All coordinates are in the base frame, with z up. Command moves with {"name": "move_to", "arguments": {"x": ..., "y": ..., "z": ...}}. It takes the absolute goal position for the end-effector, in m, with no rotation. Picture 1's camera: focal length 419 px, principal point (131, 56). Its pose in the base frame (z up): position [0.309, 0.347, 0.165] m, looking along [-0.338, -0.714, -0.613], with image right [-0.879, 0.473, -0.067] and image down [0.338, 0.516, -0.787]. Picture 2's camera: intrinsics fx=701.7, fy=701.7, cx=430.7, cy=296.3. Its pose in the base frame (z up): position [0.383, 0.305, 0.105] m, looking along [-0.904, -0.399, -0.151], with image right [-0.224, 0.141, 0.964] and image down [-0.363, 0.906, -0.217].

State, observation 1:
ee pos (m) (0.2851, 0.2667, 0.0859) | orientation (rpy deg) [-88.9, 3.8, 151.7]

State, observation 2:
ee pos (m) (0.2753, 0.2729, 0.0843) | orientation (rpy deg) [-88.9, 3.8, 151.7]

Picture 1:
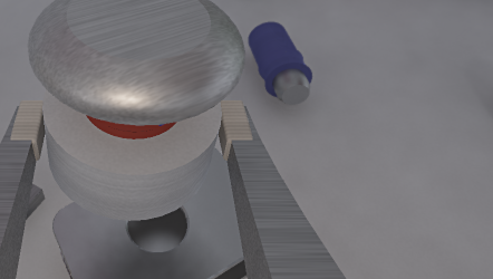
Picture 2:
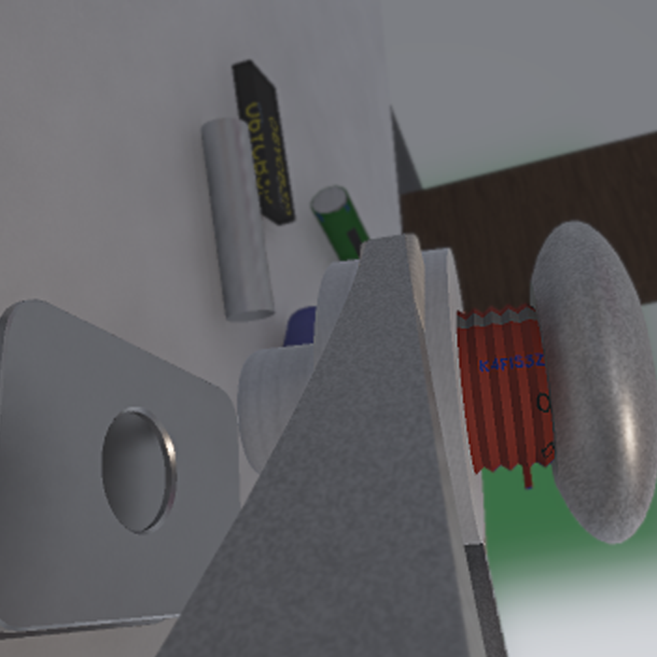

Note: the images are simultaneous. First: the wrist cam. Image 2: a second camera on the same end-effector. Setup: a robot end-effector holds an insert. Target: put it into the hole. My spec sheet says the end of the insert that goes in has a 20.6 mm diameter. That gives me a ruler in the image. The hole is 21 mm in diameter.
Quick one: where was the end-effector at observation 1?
(0.2851, 0.2667, 0.0859)

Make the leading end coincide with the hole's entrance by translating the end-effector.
{"name": "move_to", "arguments": {"x": 0.2672, "y": 0.2761, "z": 0.0578}}

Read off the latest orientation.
[-88.9, 3.8, 151.7]

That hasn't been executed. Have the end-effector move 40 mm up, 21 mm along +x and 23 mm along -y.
{"name": "move_to", "arguments": {"x": 0.2963, "y": 0.2499, "z": 0.1243}}
